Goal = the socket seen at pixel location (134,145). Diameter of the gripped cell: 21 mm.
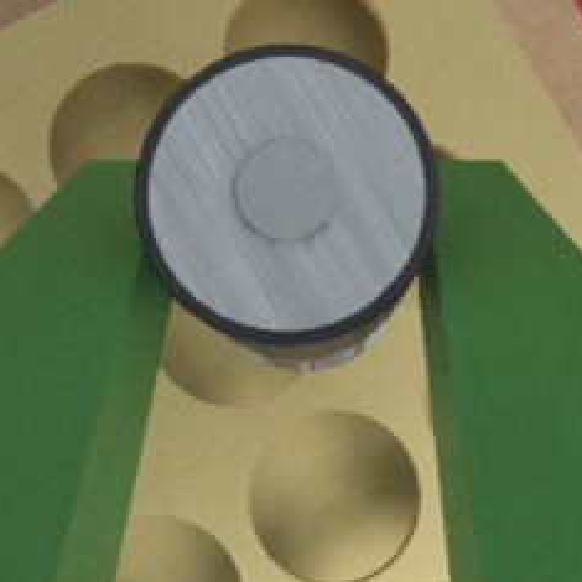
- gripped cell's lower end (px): (305, 279)
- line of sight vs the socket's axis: 9.5°
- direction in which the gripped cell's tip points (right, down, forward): [0.00, 0.15, 0.99]
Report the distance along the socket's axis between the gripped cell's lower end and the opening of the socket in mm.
Unclear when looking along the axis: probably 18 to 38 mm. A look from the side would help.
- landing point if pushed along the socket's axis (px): (291, 292)
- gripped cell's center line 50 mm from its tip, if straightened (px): (356, 232)
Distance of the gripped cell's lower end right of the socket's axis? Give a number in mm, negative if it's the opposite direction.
20.5
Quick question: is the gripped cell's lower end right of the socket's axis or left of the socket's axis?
right
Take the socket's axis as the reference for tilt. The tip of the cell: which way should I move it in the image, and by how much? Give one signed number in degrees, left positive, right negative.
5.8°
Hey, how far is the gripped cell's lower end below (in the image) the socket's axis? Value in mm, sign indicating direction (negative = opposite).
18.9
